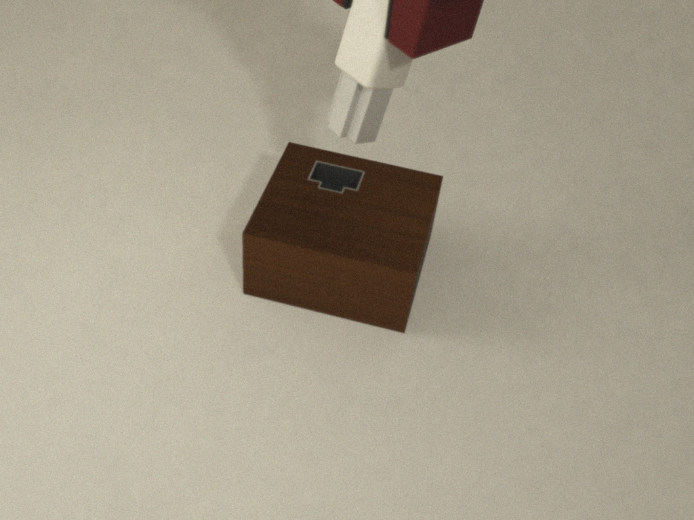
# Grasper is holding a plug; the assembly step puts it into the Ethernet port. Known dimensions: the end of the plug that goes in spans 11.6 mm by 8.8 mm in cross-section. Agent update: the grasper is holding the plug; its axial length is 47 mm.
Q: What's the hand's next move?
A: Tilt the plug's top 11° left and 12° closer to the camera, pivoting on its tip. Roll it 39° counterclockwise, as seen from its top. Move the plug 2 mm left and 2 mm closer to the camera. Then push it straight in.
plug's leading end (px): (350, 131)
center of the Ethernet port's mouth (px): (336, 175)
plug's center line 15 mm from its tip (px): (368, 75)
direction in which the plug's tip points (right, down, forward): [-0.28, 0.80, 0.53]
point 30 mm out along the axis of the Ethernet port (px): (345, 75)

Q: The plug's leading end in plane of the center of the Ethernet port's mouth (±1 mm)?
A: no
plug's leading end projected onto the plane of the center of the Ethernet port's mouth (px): (346, 172)
